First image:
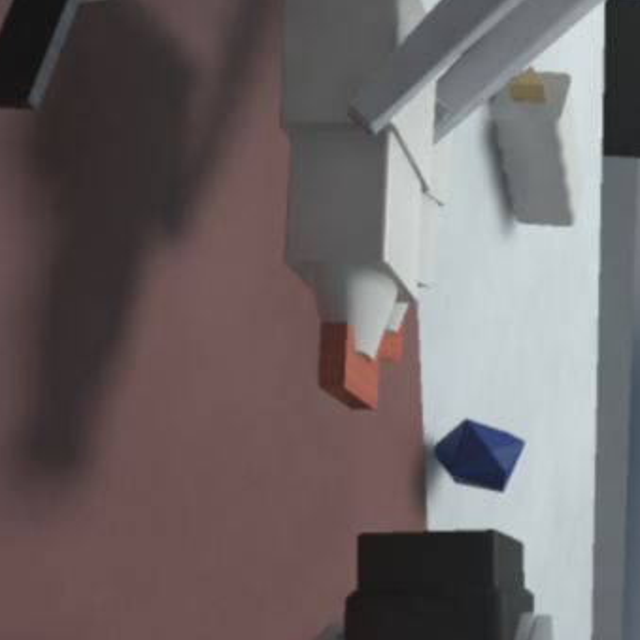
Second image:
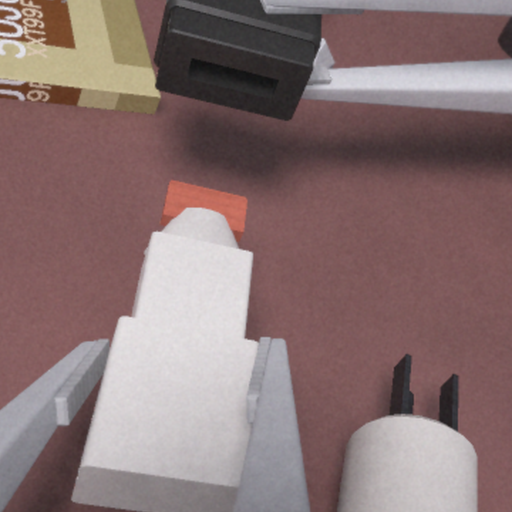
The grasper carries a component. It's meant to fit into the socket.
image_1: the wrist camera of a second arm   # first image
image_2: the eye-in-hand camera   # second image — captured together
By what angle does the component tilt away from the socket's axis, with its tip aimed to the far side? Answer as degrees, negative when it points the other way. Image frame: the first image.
-1
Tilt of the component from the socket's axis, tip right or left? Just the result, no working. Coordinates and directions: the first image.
Left
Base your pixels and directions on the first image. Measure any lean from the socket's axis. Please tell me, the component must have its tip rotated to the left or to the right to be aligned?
To the right.
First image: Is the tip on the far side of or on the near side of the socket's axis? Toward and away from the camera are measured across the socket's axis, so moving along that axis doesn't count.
Far side
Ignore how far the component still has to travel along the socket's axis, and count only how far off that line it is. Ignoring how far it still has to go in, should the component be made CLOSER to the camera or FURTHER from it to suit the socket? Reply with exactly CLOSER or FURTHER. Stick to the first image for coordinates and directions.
CLOSER
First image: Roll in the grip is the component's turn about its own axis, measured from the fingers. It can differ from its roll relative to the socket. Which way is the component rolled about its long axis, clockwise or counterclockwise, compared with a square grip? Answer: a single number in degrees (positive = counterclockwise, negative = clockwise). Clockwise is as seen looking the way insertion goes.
-20
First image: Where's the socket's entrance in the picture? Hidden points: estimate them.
[448, 537]
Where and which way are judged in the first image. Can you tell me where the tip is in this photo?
[348, 399]
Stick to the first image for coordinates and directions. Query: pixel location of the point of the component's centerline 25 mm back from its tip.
[355, 241]
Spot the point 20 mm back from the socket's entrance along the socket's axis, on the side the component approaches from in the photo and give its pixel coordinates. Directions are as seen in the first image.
[448, 404]
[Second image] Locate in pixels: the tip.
[207, 193]
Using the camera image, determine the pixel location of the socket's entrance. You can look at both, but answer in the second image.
[232, 79]
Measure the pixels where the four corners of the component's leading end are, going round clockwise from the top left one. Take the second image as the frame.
[171, 180], [245, 197], [241, 207], [168, 190]
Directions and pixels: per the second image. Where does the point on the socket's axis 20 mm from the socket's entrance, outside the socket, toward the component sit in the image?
[224, 146]
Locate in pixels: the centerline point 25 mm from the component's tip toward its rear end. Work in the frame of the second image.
[192, 290]
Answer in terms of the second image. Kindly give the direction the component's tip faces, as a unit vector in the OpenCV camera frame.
[0.02, -0.76, 0.65]
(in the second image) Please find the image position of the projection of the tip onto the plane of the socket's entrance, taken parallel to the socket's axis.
[217, 122]
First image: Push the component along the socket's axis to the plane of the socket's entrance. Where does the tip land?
[346, 540]
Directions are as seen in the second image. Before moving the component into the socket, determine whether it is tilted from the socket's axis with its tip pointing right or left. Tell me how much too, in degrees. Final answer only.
1° right
